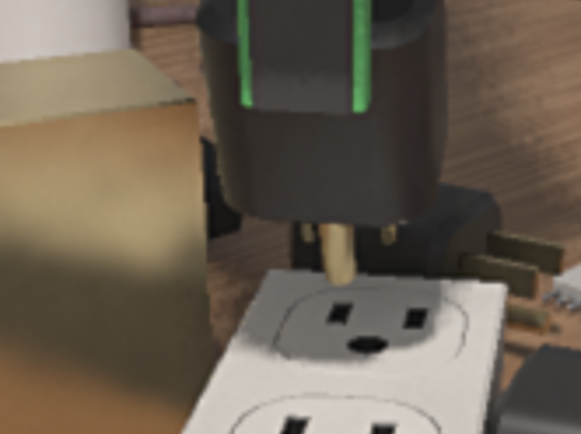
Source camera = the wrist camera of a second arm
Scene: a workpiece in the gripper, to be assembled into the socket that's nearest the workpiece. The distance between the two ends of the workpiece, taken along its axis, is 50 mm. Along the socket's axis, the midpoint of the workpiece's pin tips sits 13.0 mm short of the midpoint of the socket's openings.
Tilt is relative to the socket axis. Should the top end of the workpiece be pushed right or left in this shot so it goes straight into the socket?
Right.
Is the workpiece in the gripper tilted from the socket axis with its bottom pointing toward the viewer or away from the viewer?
away
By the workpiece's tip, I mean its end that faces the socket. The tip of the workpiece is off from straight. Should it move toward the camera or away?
toward
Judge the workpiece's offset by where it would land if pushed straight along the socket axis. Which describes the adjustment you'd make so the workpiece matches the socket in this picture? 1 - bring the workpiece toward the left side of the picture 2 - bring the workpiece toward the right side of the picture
2
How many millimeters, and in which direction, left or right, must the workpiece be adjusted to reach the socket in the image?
4.2 mm, right
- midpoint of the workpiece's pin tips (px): (346, 253)
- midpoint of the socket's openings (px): (373, 329)
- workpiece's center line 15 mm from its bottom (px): (339, 177)
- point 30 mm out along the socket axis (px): (372, 153)
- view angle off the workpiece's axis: 50 degrees
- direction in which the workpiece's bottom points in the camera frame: [0.02, 0.70, 0.71]
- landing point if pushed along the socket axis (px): (347, 327)
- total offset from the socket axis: 4.3 mm
